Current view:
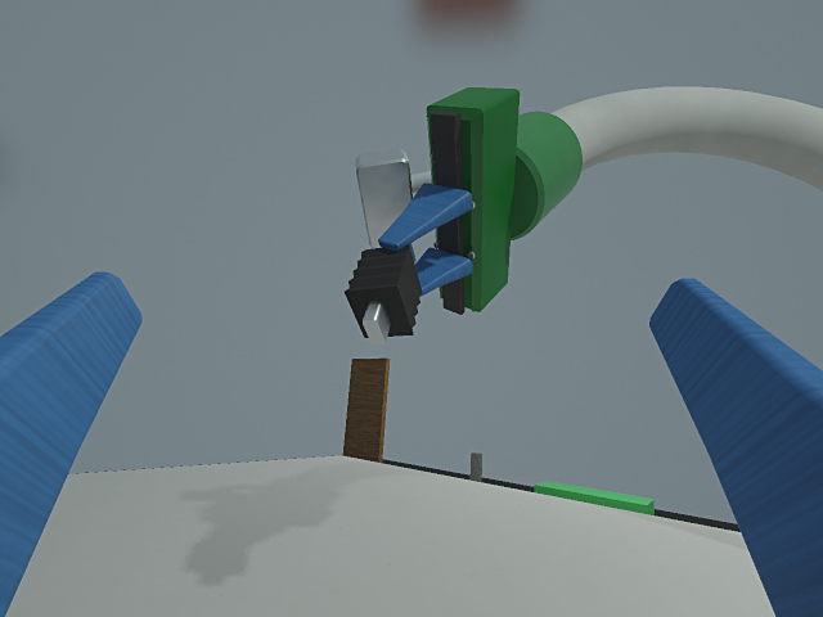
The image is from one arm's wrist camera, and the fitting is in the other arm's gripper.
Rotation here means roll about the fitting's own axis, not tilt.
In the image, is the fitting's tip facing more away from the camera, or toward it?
toward
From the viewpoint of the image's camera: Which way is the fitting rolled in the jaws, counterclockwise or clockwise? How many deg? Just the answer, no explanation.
7.7° counterclockwise
